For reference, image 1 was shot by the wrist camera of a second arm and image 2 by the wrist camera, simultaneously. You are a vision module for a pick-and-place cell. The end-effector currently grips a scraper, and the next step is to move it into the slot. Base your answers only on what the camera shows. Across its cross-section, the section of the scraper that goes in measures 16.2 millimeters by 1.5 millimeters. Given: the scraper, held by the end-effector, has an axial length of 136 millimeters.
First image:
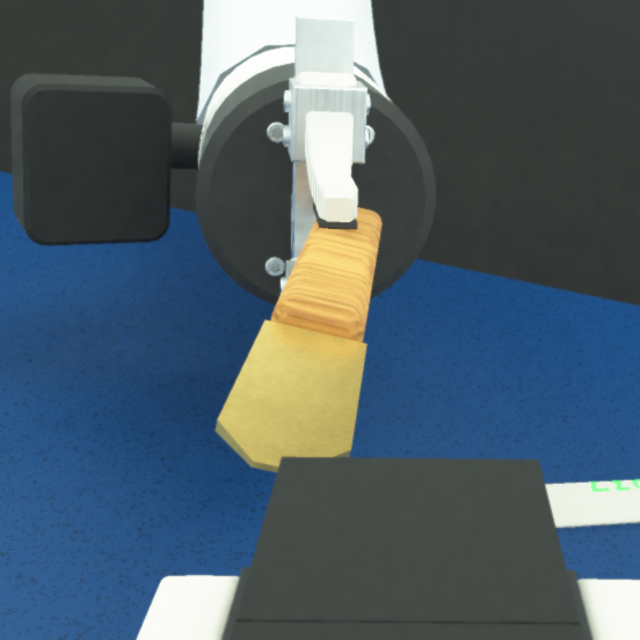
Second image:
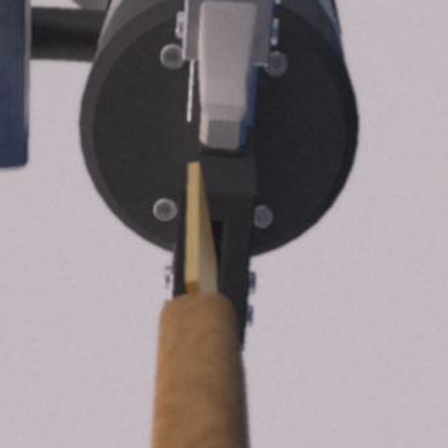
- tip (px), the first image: (274, 468)
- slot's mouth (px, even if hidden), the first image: (409, 509)
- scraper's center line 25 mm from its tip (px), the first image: (298, 389)
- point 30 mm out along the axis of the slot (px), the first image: (411, 402)
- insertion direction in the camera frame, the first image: [0.01, 0.30, -0.95]
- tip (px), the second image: (202, 194)
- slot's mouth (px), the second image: (211, 270)
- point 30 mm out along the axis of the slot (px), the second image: (208, 358)
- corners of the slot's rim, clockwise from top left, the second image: (206, 221), (223, 222), (216, 318), (200, 317)
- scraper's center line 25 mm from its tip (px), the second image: (202, 260)
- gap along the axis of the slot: 4.7 mm
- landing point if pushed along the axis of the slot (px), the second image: (203, 183)
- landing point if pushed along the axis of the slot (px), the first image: (268, 488)

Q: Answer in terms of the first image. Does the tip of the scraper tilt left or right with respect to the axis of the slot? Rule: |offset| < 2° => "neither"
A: neither

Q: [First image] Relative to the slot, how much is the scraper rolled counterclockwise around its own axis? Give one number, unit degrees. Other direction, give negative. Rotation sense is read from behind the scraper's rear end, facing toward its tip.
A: 13

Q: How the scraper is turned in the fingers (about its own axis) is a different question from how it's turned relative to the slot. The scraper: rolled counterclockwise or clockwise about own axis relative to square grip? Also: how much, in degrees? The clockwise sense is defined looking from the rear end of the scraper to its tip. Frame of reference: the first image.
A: 11° counterclockwise

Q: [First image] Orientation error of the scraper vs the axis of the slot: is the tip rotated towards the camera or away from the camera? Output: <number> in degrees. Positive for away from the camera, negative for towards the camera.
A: -1

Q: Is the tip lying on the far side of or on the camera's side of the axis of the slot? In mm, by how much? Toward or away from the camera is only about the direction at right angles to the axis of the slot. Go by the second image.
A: 15.2 mm to the camera's side
